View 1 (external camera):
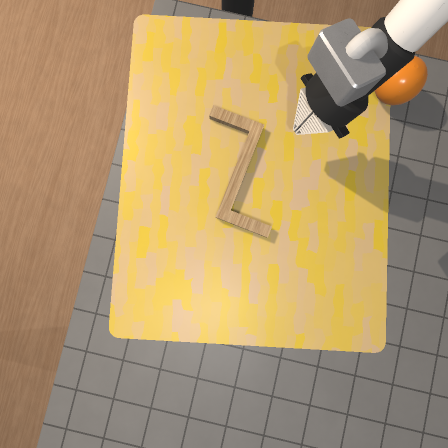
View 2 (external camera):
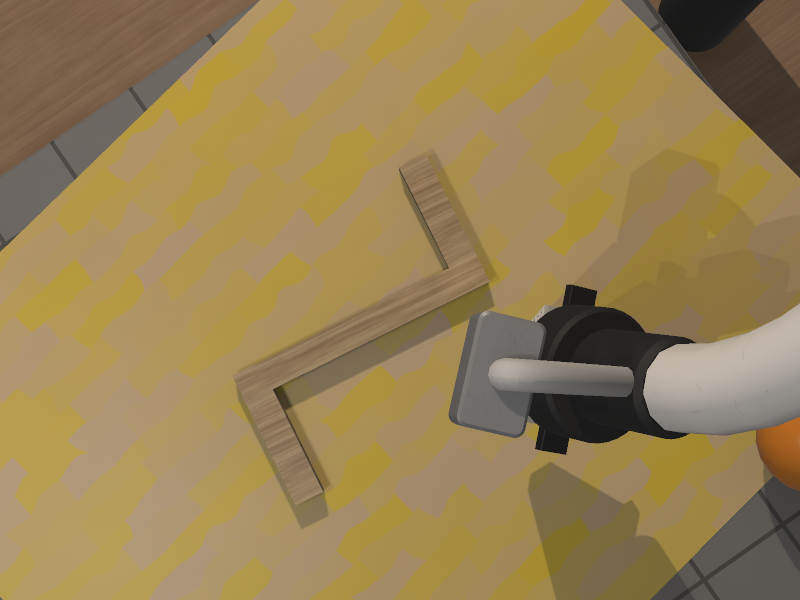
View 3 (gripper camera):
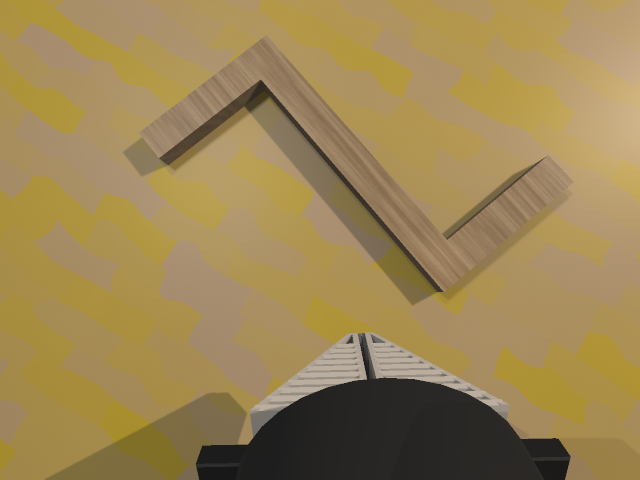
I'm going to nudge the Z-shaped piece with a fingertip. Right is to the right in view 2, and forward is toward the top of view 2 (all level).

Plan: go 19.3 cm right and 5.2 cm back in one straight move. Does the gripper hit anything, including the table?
Yes.
